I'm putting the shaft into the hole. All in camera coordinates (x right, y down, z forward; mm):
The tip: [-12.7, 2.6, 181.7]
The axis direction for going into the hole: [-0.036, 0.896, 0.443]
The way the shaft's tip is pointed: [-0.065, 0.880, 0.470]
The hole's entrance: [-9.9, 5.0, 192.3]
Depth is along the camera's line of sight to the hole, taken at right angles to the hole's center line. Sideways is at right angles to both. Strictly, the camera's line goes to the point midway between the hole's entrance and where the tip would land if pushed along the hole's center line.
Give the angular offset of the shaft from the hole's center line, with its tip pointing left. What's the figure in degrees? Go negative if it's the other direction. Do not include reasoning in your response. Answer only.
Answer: 2

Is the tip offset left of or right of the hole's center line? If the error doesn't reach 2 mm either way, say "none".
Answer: Left

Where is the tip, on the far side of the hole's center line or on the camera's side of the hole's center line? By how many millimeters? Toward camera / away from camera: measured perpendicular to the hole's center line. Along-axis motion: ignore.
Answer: 8 mm to the camera's side

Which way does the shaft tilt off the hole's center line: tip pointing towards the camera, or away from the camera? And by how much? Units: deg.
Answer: 2 degrees away
